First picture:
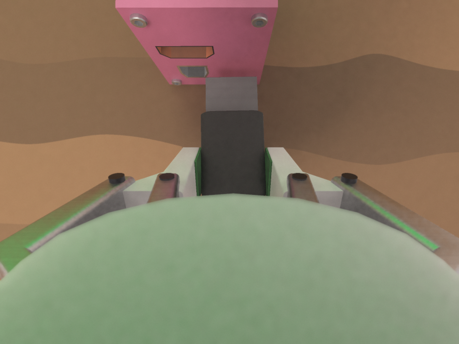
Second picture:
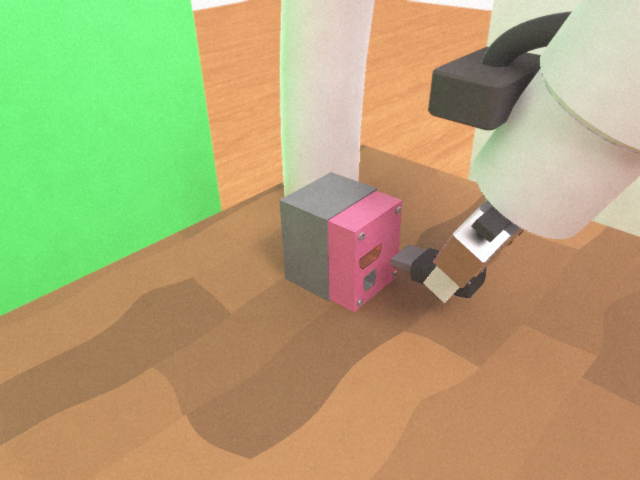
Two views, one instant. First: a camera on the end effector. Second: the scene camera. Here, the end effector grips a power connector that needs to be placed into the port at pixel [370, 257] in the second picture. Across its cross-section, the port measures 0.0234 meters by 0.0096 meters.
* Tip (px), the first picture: x=231, y=81
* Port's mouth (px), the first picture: x=186, y=52
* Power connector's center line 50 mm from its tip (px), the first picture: x=233, y=189
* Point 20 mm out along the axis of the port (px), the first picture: x=186, y=97
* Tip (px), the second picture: x=399, y=256
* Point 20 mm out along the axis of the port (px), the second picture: x=395, y=268
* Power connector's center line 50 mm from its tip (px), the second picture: x=466, y=278
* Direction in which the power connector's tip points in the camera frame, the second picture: [-0.77, -0.26, 0.59]
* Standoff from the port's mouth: 11 mm
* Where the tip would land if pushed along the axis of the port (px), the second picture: x=386, y=251
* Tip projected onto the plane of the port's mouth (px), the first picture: x=231, y=58
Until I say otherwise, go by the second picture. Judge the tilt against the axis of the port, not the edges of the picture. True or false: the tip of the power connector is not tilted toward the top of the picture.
True
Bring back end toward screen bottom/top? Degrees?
Toward screen bottom, 5°
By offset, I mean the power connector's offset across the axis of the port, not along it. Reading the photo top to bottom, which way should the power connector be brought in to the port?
Toward the bottom
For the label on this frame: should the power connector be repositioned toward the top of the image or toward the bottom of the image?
Bottom
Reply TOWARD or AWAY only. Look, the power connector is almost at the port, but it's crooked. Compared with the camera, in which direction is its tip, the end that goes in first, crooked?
AWAY
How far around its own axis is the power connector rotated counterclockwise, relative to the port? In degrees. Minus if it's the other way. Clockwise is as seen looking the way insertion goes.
-1
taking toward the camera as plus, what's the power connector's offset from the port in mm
-19 mm
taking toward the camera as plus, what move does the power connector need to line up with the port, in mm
+19 mm
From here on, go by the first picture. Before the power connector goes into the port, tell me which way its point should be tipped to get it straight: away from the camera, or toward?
Toward
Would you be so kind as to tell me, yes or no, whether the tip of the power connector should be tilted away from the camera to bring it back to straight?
No
